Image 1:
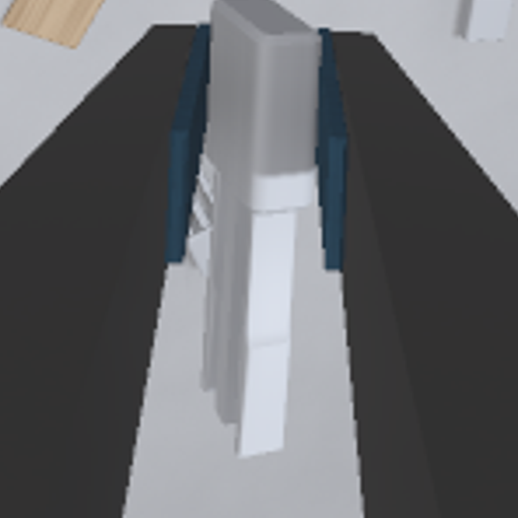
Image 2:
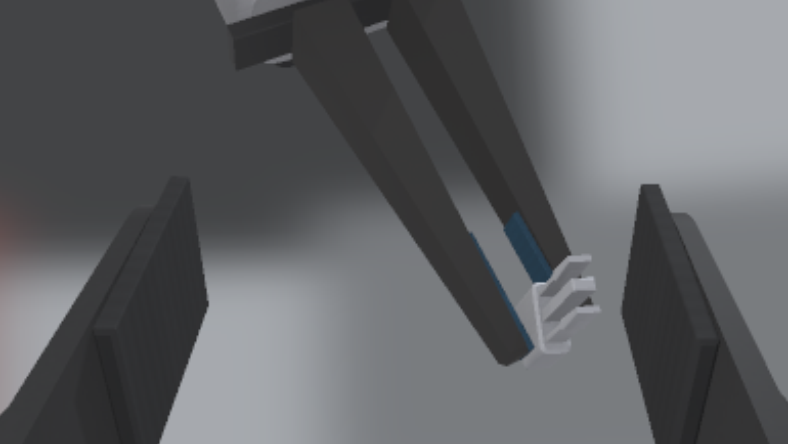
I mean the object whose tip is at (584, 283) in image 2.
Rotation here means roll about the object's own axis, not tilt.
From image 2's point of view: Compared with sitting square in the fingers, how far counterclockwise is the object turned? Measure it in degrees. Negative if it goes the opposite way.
-22.3

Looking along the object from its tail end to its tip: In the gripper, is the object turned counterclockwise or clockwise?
Counterclockwise

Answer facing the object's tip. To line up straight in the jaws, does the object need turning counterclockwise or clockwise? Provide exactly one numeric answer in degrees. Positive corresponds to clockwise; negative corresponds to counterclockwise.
-22.3

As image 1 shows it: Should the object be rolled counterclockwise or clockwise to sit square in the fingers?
Clockwise
